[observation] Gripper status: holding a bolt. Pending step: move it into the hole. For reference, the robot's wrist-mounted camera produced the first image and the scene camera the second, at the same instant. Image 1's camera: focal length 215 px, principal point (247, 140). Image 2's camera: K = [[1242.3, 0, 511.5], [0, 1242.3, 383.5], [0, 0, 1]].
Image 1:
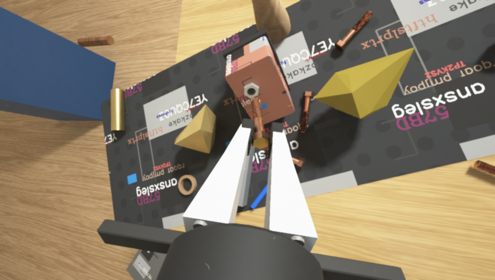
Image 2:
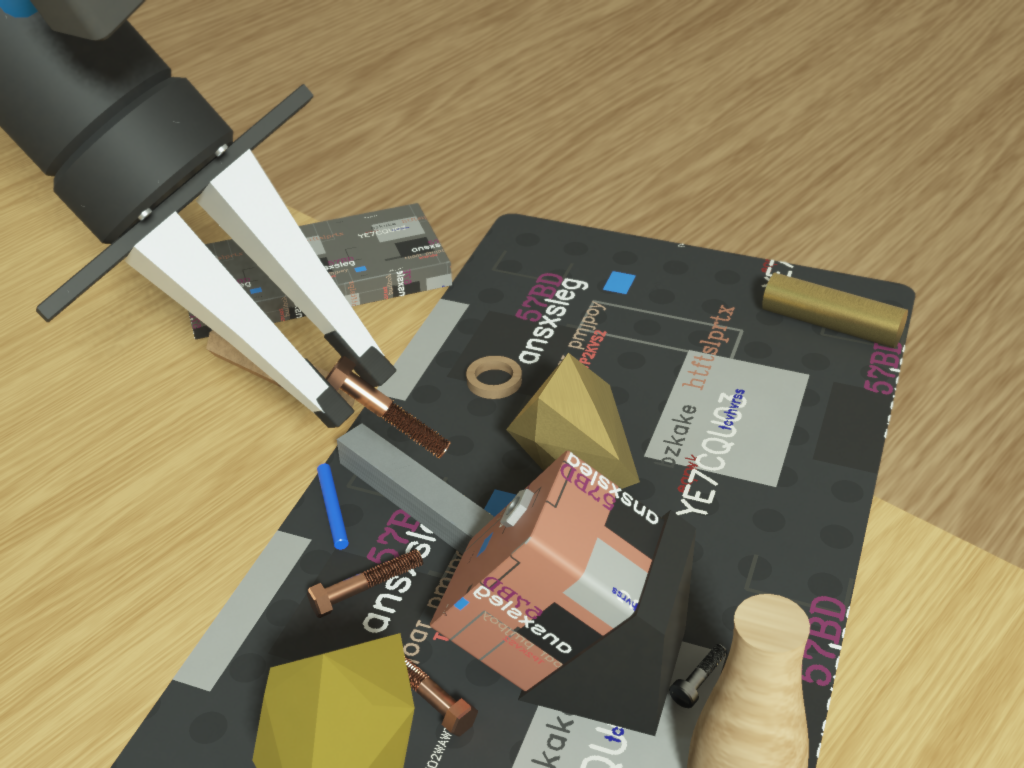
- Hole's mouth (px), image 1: (251, 91)
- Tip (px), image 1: (255, 101)
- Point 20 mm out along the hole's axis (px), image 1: (252, 103)
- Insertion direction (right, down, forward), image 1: [-0.05, -0.72, 0.70]
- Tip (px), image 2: (444, 450)
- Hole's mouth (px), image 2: (513, 505)
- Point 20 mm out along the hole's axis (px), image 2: (471, 475)
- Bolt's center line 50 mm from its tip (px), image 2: (333, 371)
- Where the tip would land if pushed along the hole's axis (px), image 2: (521, 505)
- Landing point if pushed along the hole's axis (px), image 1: (253, 80)

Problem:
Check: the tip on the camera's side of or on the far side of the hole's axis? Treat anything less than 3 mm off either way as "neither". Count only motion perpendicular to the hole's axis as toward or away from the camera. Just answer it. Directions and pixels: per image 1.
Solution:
Camera's side

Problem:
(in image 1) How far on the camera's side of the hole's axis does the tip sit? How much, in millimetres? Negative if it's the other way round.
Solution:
13

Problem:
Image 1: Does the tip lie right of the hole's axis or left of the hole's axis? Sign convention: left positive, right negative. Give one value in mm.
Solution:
-3

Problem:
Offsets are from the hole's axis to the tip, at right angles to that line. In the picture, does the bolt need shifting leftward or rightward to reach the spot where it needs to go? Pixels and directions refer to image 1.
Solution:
It needs shifting leftward.
